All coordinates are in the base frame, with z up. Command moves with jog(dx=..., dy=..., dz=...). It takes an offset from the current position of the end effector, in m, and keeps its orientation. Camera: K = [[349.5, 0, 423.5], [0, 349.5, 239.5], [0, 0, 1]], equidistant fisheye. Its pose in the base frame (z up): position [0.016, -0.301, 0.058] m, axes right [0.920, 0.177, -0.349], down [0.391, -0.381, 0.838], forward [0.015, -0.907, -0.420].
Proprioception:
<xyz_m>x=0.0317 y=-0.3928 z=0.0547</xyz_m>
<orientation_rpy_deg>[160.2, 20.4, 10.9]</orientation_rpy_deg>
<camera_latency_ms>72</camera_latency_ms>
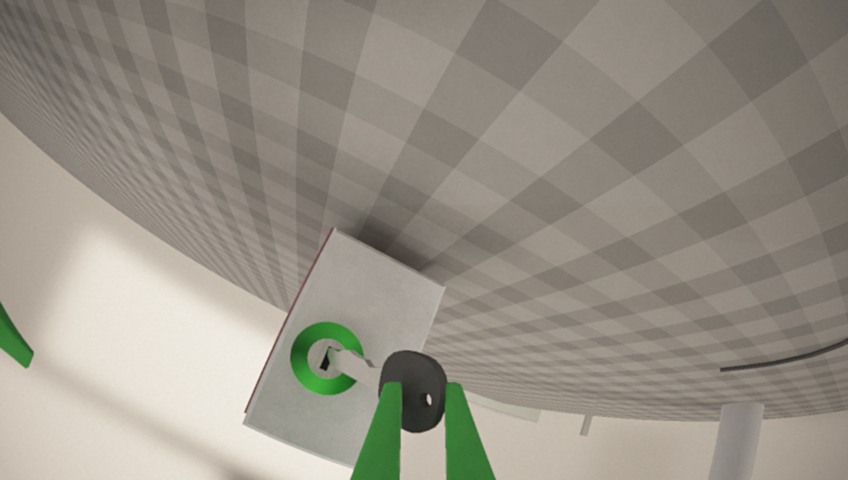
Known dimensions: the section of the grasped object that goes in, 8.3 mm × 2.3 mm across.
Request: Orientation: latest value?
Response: [160.2, 20.4, 10.9]
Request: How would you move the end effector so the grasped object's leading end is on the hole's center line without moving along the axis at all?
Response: jog(dx=0.0004, dy=-0.0001, dz=0.0028)
